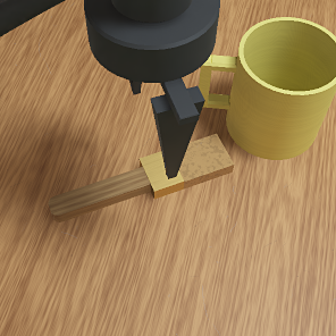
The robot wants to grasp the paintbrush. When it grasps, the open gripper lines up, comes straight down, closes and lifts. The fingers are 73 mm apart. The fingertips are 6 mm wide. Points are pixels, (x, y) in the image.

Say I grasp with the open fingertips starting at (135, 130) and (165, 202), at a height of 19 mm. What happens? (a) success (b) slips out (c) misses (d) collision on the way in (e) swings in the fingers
c
